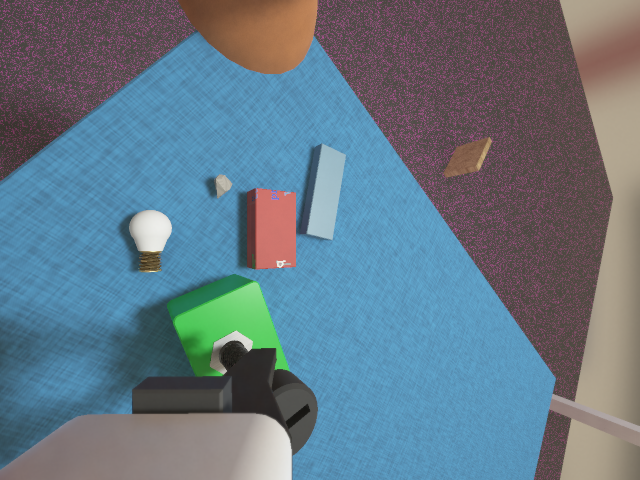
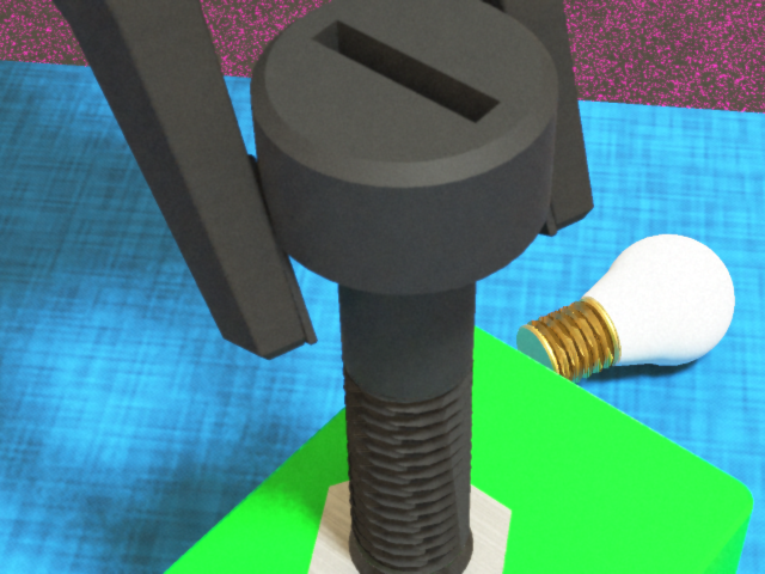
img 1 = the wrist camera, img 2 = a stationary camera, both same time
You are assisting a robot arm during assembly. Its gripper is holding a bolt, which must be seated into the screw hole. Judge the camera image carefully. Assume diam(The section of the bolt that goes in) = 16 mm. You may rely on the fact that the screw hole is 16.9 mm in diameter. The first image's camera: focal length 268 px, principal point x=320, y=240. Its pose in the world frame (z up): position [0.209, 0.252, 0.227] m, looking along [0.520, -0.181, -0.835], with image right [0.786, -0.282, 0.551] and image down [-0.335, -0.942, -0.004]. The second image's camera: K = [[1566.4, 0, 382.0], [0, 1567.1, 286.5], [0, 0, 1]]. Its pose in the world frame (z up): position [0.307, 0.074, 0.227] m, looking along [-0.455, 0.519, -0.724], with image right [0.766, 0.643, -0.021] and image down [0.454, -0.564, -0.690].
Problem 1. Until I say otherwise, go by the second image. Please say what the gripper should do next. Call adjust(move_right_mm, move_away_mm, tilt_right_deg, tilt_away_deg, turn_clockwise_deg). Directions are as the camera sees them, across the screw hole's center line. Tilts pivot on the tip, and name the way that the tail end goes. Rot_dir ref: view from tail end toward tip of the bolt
adjust(0.0, -0.1, 0, 0, 0)

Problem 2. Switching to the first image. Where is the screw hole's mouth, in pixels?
x=232, y=353

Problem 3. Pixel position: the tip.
x=233, y=354

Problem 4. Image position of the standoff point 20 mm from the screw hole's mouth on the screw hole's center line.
x=241, y=365

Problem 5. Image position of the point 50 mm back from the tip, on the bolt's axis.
x=262, y=391

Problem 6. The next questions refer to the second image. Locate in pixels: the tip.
x=410, y=531

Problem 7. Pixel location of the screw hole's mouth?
x=411, y=542

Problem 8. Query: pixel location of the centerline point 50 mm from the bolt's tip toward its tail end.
x=406, y=270

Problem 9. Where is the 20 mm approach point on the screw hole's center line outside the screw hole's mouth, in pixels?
x=409, y=451

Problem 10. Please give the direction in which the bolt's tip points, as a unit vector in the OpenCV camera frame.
[0.02, 0.69, 0.72]

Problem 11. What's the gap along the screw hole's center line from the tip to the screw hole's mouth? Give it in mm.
2.5 mm

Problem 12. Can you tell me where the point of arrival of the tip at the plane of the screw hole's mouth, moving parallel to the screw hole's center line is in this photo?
x=410, y=541

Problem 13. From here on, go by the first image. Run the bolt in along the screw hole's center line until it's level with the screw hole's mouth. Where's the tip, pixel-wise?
x=232, y=353
